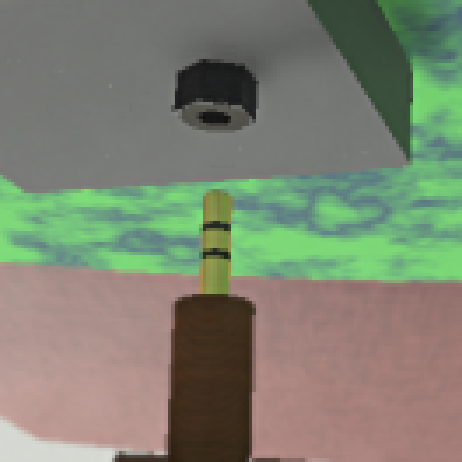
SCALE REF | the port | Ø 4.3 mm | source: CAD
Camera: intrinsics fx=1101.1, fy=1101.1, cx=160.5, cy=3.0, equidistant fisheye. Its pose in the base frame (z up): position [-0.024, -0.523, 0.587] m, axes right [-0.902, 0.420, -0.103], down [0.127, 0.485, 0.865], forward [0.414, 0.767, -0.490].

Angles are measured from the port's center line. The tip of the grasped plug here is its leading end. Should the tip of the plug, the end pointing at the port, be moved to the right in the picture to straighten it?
Yes
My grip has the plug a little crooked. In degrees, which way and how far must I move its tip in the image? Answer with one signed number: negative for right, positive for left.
-3°
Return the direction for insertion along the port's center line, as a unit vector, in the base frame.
[0.00, 0.00, -1.00]
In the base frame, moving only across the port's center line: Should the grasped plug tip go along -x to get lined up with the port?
no
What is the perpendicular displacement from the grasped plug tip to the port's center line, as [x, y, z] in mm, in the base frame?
[2.3, 2.0, 0.0]
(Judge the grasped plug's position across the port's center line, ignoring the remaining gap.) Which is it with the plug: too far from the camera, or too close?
Too close to the camera, 2.8 mm.
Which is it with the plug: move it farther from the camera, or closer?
Move it farther from the camera, 2.8 mm.
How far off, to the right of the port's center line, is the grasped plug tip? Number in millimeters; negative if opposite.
1.2
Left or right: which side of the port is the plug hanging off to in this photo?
right
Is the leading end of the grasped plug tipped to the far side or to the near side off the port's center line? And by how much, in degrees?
3° to the far side
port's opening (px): (214, 117)
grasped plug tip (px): (217, 193)
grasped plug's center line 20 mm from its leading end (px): (212, 355)
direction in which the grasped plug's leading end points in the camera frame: [0.05, -0.85, 0.53]
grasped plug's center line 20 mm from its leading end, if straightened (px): (202, 357)
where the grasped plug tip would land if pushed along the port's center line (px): (225, 109)
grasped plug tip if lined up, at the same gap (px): (206, 200)
